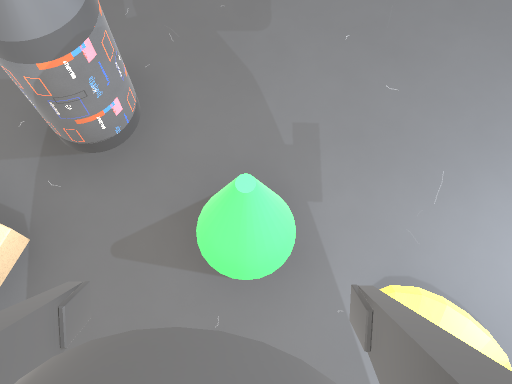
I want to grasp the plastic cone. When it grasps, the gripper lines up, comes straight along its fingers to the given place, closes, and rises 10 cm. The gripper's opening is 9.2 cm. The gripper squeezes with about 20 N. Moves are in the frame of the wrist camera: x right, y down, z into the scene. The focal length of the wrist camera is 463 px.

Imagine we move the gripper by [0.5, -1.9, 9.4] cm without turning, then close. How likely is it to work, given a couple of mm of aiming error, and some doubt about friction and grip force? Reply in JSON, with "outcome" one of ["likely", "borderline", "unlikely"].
{"outcome": "unlikely"}
